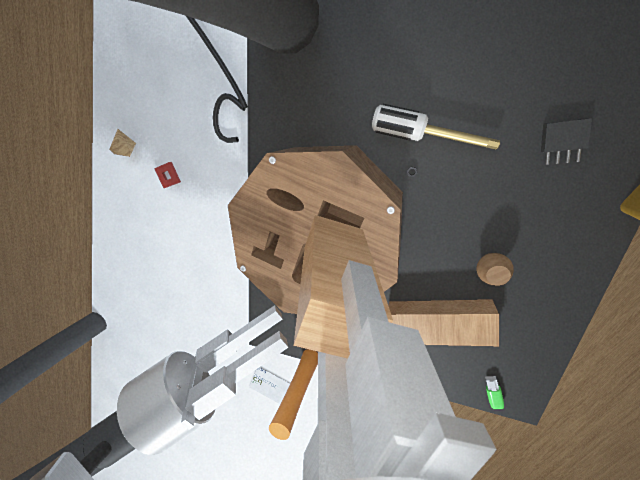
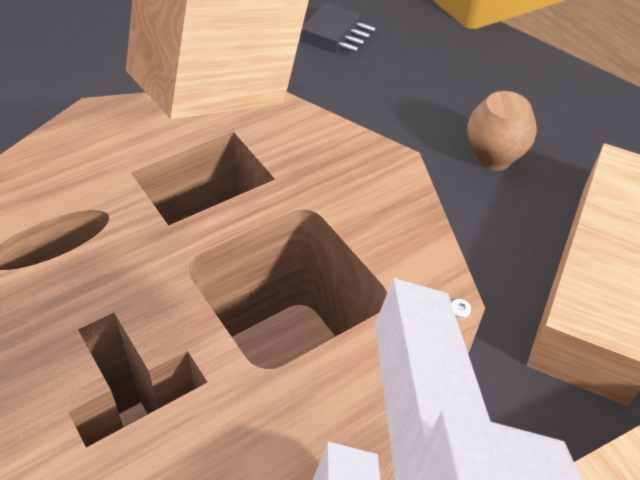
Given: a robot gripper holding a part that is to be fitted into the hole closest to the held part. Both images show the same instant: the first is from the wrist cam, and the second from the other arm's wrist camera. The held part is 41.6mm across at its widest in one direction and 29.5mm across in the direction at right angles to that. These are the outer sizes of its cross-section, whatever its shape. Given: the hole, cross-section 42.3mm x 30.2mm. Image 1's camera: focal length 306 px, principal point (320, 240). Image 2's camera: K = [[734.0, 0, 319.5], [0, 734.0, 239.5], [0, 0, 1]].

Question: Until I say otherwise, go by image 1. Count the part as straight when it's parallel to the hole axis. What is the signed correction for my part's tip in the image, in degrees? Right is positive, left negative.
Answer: 15.6°

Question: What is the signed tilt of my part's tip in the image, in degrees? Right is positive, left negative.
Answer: -15.6°

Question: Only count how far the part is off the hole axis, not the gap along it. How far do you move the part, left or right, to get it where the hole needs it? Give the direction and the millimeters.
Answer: 4.5 mm left

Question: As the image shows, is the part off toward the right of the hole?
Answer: Yes

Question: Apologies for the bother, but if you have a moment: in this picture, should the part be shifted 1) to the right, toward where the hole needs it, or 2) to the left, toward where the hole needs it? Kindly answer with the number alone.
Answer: 2

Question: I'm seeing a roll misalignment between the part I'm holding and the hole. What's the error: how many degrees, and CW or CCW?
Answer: 1.7° CCW

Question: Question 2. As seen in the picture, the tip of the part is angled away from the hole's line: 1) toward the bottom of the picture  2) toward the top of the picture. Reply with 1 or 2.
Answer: 2

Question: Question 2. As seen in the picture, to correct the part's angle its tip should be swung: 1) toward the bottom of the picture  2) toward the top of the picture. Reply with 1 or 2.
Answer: 1

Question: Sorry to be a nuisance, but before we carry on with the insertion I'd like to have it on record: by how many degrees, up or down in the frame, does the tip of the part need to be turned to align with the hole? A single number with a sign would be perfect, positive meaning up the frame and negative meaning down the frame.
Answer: -3.0°

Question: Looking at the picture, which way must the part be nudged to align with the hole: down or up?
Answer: Up

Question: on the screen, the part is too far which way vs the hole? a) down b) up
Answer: a
